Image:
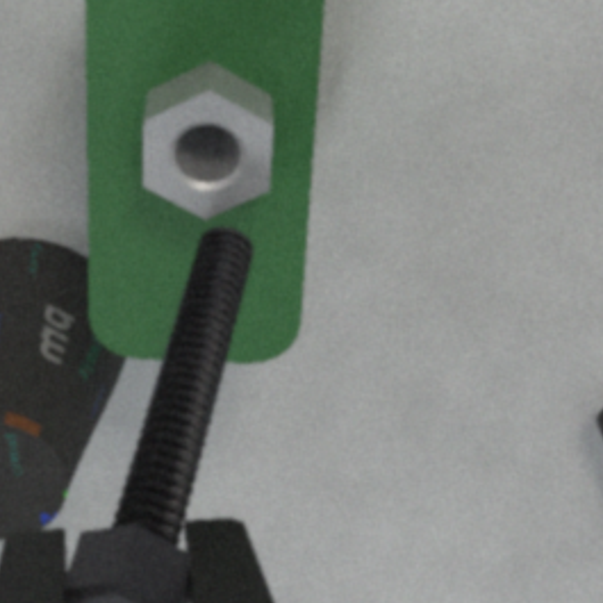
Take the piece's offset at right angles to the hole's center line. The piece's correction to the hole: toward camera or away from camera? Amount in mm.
Toward camera, 13.3 mm.
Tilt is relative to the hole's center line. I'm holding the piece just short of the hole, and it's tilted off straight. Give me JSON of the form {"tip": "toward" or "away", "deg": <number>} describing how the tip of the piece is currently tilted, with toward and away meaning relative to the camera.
{"tip": "toward", "deg": 13}
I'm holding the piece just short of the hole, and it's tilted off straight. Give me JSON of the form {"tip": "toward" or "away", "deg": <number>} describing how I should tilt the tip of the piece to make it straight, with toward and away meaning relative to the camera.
{"tip": "away", "deg": 13}
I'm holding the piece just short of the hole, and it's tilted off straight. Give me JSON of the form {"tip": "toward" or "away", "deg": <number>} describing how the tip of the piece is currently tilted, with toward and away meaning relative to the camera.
{"tip": "toward", "deg": 13}
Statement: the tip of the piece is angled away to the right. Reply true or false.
true
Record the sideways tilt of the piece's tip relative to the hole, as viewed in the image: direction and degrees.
Right, 11°
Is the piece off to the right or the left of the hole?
It's off to the right.
